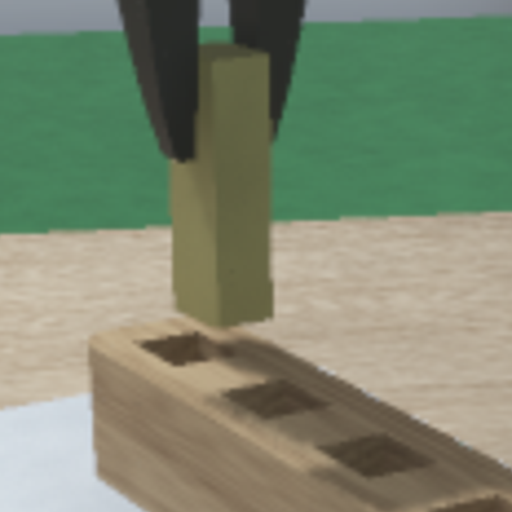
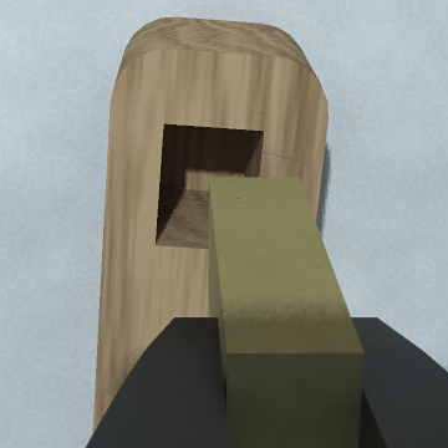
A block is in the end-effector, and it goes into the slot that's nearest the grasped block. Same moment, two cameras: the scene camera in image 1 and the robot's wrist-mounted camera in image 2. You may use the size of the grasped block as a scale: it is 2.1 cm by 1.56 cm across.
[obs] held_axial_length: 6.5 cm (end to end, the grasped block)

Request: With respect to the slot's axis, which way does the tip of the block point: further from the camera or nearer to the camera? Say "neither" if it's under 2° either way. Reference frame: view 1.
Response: neither
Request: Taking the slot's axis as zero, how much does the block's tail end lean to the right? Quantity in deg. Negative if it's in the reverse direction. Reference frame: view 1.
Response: 1
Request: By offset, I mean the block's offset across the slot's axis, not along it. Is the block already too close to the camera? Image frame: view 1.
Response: Yes
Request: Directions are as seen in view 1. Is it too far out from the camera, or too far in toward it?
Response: Too far in toward the camera, 0.8 mm.
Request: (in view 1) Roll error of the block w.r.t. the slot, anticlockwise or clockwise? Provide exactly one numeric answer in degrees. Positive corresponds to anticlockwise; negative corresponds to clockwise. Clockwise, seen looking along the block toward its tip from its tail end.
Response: 4
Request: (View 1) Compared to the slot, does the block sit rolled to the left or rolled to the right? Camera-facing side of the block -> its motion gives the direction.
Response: right
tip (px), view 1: (223, 314)
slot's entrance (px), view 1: (186, 348)
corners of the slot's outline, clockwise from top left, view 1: (132, 342), (197, 331), (240, 355), (174, 367)
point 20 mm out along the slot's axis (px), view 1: (183, 270)
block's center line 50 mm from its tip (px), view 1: (218, 112)
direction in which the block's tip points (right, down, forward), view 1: [0.01, 0.93, 0.36]
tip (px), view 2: (252, 234)
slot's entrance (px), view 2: (208, 189)
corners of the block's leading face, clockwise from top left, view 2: (208, 177), (299, 177), (295, 288), (208, 289)
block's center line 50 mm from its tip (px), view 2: (280, 372)
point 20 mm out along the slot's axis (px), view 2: (211, 228)
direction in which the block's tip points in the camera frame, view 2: [-0.01, -0.32, 0.95]
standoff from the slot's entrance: 8.7 mm
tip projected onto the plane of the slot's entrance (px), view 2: (249, 217)
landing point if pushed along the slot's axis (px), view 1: (224, 348)
